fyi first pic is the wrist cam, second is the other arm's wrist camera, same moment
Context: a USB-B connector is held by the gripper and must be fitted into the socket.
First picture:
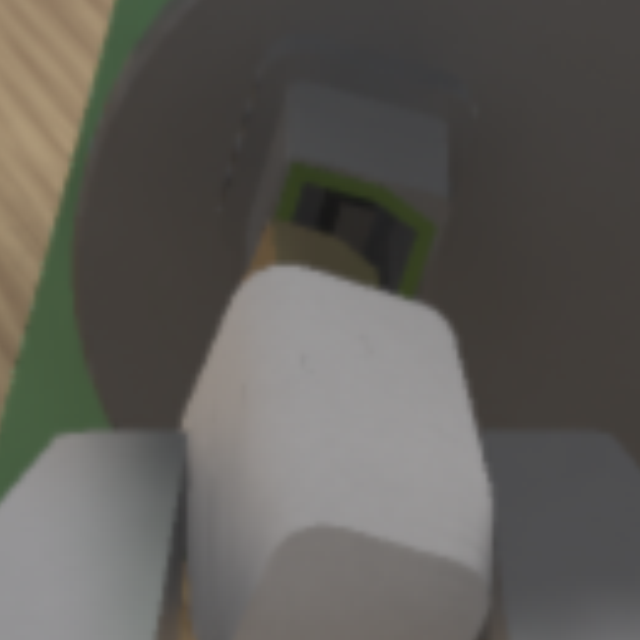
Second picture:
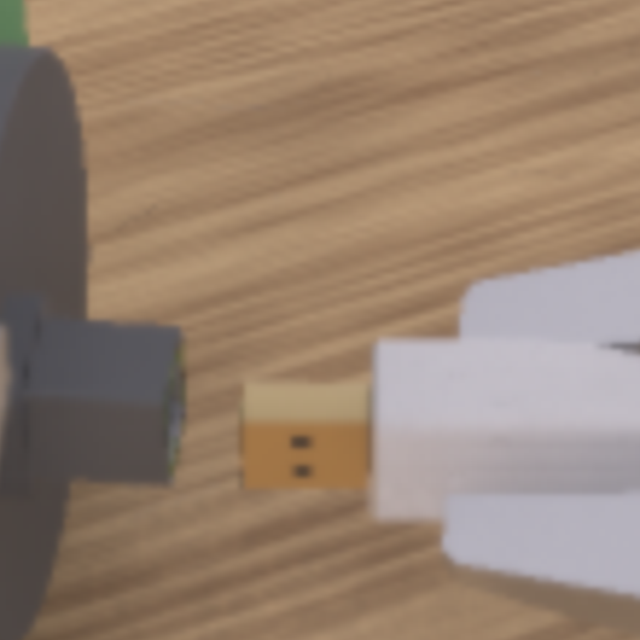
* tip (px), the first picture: (303, 288)
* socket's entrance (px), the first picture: (344, 256)
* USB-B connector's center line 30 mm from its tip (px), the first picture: (341, 557)
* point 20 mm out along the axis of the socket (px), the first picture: (342, 405)
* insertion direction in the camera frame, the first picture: [-0.01, -0.42, 0.91]
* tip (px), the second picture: (241, 430)
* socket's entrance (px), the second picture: (175, 406)
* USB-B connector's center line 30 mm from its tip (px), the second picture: (565, 431)
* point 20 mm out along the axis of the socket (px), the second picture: (388, 421)
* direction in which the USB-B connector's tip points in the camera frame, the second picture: [-1.00, -0.01, -0.02]
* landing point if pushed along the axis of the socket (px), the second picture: (171, 425)
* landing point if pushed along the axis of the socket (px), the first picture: (305, 244)
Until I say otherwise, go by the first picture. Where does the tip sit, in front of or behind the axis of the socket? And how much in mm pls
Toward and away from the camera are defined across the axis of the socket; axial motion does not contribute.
in front, 0.8 mm
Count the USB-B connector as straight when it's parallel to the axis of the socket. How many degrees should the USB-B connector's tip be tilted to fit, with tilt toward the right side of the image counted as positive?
4.9°
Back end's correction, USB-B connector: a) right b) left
b
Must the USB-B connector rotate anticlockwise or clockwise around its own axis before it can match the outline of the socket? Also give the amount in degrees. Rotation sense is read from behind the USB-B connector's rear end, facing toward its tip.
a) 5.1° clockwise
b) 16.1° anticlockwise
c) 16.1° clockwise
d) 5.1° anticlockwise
d
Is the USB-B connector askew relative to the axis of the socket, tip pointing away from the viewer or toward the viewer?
toward
